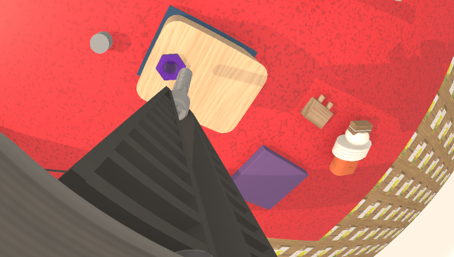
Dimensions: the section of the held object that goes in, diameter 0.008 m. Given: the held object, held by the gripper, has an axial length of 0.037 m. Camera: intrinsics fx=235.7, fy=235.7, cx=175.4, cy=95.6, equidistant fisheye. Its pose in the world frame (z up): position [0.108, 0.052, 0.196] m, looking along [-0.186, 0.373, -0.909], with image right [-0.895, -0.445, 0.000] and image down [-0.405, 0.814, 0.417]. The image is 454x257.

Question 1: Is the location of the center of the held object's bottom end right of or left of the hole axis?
Right

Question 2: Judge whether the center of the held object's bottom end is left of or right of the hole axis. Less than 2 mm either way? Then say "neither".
Right
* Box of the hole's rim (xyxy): [164, 61, 177, 74]
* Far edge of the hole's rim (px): (171, 74)

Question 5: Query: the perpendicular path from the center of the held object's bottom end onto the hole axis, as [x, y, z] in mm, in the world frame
[7.6, 4.4, 0.0]

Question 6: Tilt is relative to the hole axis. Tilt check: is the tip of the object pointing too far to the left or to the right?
right

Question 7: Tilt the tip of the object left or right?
Left
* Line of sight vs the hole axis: 18°

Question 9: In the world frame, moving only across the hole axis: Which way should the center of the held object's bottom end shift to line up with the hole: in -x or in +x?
+x
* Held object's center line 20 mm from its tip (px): (180, 91)
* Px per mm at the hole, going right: 1.6
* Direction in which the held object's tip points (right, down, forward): [0.17, -0.52, 0.84]

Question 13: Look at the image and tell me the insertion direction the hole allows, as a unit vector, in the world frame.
[0.00, 0.00, -1.00]
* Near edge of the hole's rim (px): (170, 61)
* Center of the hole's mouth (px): (170, 67)
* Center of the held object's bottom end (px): (185, 73)
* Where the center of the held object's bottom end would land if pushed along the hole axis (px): (184, 67)

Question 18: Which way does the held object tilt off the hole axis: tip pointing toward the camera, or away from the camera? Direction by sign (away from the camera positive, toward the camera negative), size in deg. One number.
-7

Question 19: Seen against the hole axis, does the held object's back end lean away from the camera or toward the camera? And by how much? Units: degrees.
Away, 7°

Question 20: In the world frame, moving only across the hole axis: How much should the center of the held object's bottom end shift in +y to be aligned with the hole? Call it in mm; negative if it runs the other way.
+4.4
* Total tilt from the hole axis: 12°
